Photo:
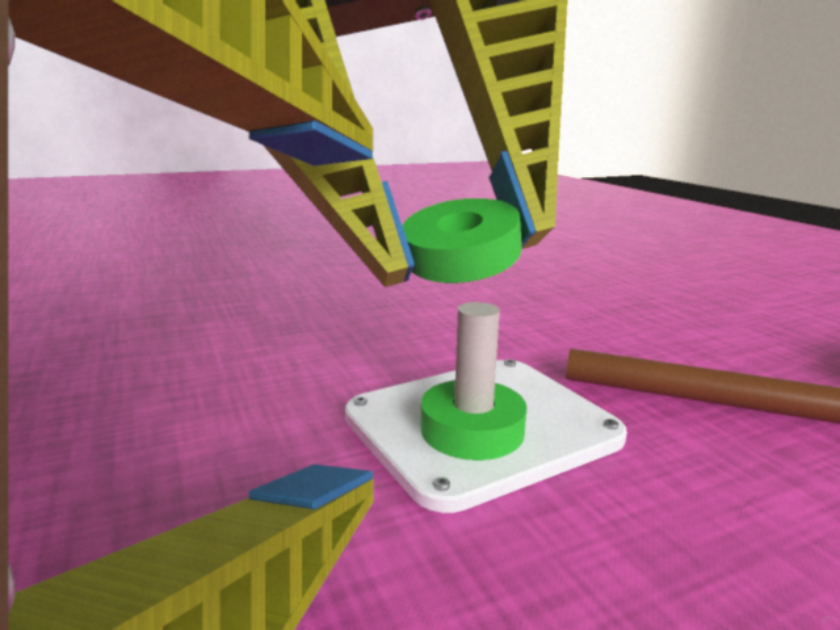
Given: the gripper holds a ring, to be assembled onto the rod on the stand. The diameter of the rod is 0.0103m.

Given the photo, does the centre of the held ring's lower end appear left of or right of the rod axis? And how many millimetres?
Left, 4.3 mm
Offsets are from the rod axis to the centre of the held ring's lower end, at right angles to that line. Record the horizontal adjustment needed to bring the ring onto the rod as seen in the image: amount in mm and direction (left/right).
4.3 mm right
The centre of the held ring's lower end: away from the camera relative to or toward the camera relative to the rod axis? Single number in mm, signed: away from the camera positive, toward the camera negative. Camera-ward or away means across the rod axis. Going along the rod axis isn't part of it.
0.0
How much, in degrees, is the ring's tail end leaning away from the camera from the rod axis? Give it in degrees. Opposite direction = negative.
-13
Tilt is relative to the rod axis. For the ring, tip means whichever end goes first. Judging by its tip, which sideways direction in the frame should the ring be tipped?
Left
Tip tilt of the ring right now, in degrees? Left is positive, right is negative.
-8°
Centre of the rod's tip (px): (478, 309)
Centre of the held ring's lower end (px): (463, 254)
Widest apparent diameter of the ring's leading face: 116 px
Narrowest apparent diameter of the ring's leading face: 53 px
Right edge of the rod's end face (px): (499, 310)
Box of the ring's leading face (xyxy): [406, 229, 521, 283]
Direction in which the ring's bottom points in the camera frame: [0.15, 0.83, 0.53]
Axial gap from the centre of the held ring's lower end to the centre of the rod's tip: 13.7 mm
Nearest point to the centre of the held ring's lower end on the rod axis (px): (481, 255)
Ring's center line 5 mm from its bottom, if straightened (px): (464, 234)
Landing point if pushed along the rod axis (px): (461, 308)
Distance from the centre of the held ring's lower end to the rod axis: 4.3 mm
